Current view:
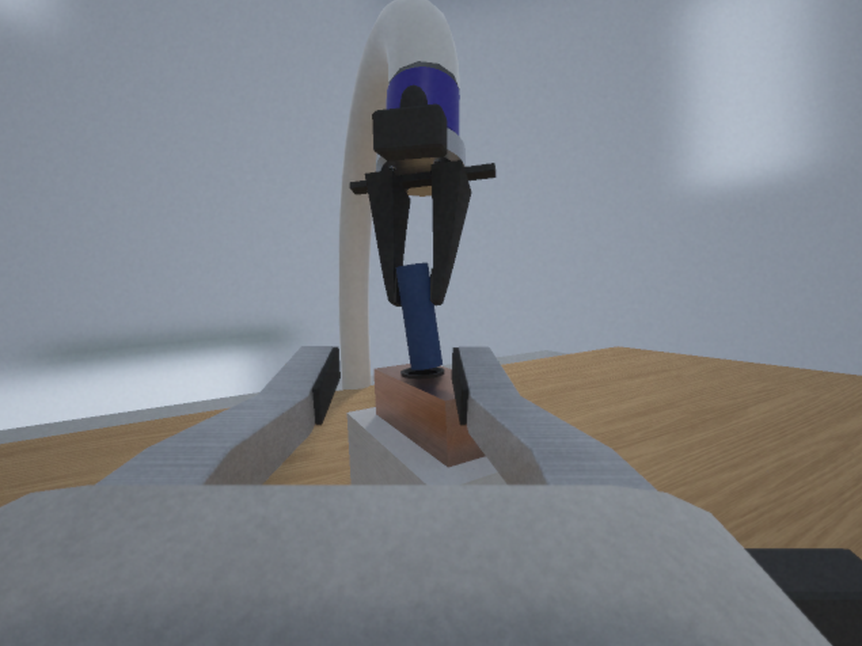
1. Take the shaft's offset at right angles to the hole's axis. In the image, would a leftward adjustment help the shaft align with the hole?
Yes
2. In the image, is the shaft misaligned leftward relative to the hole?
No
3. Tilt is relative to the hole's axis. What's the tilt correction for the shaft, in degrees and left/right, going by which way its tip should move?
6° left
